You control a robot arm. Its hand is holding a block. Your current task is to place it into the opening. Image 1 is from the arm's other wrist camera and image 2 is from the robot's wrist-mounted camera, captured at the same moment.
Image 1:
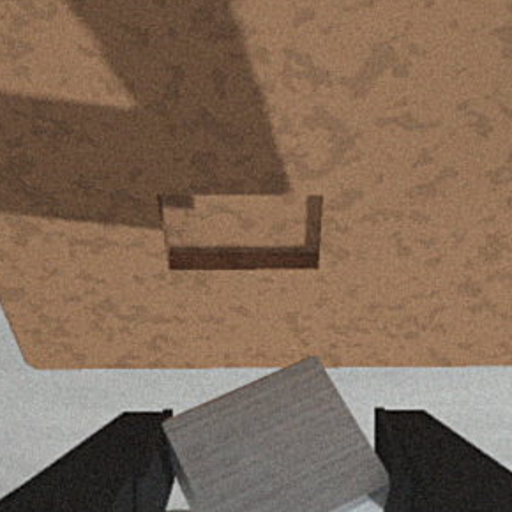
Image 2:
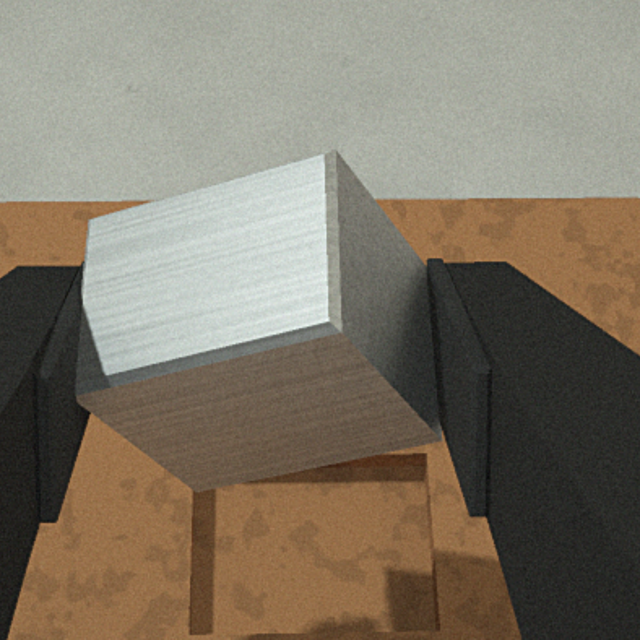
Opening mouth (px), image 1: [242, 234]
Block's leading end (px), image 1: [240, 411]
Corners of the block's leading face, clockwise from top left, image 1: [165, 419], [309, 356], [305, 404], [175, 464]
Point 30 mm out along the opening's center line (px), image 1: [238, 401]
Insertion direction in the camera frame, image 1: [-0.02, -0.80, 0.60]
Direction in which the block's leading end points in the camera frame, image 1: [-0.46, -0.74, 0.49]
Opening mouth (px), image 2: [312, 540]
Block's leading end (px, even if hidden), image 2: [317, 382]
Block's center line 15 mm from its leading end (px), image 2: [240, 306]
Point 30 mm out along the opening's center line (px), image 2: [321, 423]
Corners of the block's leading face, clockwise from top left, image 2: [212, 334], [424, 282], [436, 438], [207, 486]
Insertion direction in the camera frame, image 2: [-0.02, 0.61, 0.79]
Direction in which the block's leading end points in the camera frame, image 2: [0.42, 0.58, 0.70]
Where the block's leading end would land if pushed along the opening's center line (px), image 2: [309, 502]
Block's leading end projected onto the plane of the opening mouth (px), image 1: [244, 250]
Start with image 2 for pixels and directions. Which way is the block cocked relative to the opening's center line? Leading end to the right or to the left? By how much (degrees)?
26° right
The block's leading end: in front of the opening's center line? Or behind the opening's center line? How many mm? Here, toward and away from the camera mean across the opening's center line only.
3.9 mm behind
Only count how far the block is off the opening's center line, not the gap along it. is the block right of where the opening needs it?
no
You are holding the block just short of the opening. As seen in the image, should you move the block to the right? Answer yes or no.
Yes
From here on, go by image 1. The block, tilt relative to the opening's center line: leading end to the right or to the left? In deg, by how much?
26° left
